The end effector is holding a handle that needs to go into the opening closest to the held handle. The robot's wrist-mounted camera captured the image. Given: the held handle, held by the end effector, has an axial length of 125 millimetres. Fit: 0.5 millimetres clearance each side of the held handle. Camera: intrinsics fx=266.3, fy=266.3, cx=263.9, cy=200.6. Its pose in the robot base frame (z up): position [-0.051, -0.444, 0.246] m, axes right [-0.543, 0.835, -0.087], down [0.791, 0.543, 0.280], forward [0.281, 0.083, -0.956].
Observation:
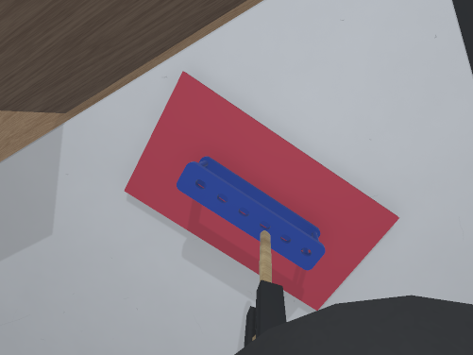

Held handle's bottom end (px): x=265, y=232
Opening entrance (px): x=264, y=225
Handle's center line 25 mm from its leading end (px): x=265, y=249
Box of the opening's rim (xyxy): [259, 221, 270, 230]
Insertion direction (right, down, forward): [0.09, -0.28, 0.96]
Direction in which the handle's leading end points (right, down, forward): [0.00, -0.34, 0.94]
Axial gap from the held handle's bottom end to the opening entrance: 9.2 mm
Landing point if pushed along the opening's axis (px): x=266, y=228
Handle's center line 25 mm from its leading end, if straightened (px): x=262, y=247
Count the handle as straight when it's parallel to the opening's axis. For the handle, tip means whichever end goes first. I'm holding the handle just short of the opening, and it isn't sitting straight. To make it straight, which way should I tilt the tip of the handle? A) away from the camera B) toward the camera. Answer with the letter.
A
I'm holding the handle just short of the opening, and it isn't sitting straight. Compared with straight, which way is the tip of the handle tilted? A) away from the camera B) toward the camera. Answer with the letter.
B
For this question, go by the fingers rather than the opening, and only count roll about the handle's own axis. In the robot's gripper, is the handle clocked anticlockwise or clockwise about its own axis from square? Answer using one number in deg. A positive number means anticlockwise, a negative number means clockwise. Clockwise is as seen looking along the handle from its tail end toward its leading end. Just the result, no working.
-17
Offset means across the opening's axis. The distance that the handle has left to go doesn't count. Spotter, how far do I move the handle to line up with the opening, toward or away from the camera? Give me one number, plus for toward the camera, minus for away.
+2.1 mm
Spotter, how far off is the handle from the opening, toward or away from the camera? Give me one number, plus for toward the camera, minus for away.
-2.1 mm
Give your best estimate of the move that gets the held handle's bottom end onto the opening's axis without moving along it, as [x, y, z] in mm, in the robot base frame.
[-1.4, -2.2, 0.0]
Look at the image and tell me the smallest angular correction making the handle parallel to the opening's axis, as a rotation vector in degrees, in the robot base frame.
[6, 0, 0]
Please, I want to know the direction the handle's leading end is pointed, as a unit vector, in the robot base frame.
[0.00, -0.11, -0.99]
